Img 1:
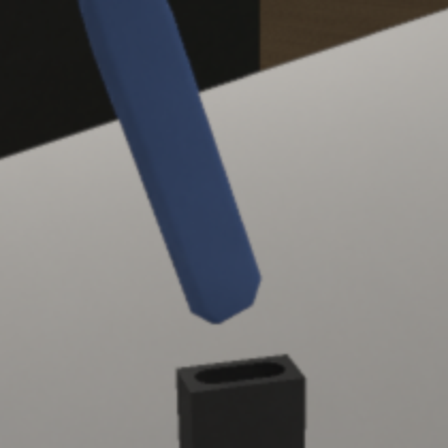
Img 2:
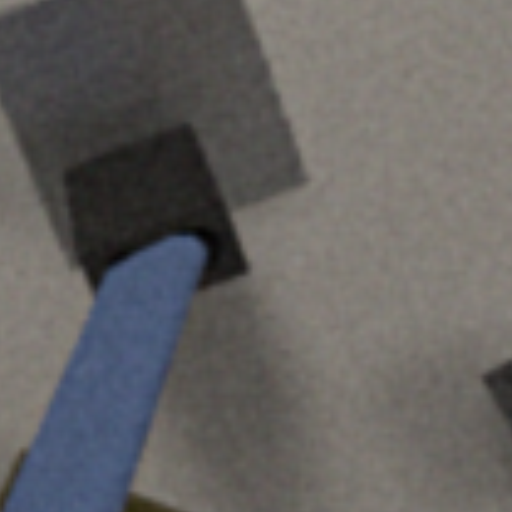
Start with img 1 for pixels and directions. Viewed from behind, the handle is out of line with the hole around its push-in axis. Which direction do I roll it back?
Clockwise
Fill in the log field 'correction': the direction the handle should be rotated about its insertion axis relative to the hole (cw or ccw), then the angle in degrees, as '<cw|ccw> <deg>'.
cw 13
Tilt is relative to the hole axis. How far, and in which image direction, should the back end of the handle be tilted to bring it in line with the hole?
17° to the right
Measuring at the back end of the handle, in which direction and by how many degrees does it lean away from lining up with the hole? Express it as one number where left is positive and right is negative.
+17°
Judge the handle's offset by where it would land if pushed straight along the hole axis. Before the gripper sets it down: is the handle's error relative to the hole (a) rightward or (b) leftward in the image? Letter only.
b
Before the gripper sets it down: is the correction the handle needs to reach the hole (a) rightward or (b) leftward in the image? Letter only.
a
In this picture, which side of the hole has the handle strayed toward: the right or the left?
It has strayed toward the left.
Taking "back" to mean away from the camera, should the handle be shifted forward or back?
forward
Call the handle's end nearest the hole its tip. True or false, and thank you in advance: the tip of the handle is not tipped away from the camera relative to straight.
False
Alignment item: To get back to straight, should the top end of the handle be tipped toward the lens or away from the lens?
The top end should be tipped 5° away from the lens.
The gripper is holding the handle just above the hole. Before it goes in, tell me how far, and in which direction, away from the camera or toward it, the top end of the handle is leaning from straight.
5 degrees, toward the camera
